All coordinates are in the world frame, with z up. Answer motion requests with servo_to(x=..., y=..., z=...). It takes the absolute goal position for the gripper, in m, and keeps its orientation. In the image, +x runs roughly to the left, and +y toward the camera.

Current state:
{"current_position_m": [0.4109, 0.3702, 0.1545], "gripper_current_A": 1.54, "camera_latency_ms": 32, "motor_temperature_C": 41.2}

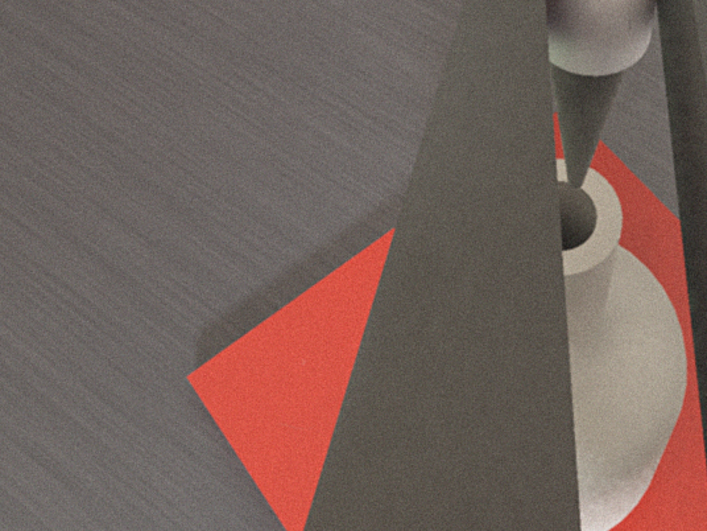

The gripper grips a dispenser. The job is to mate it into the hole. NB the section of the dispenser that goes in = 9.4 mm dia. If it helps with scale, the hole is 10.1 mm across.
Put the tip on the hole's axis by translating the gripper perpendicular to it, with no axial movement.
servo_to(x=0.4124, y=0.3685, z=0.1545)
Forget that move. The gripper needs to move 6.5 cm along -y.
servo_to(x=0.4109, y=0.3052, z=0.1545)
